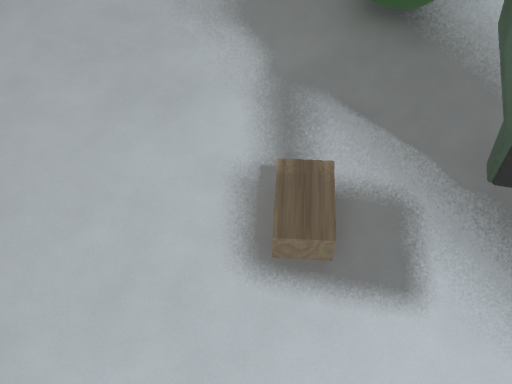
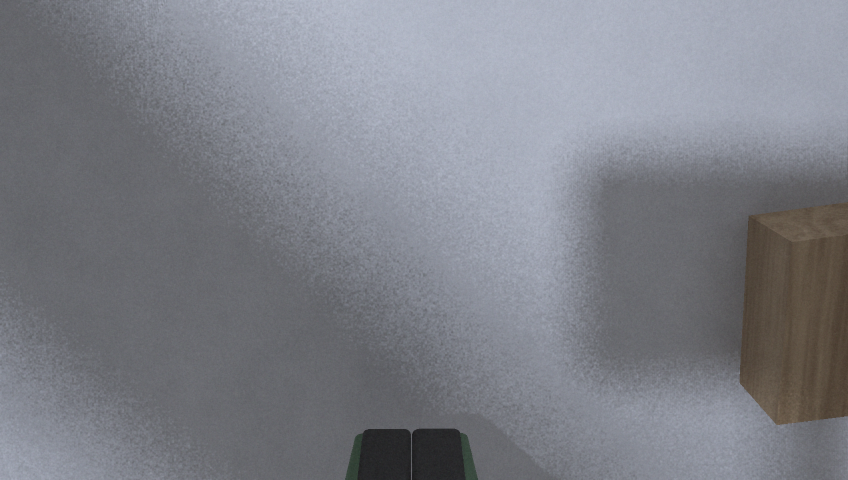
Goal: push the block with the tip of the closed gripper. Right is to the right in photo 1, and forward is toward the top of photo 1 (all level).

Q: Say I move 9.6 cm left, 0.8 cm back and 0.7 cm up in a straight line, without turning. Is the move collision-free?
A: Yes.
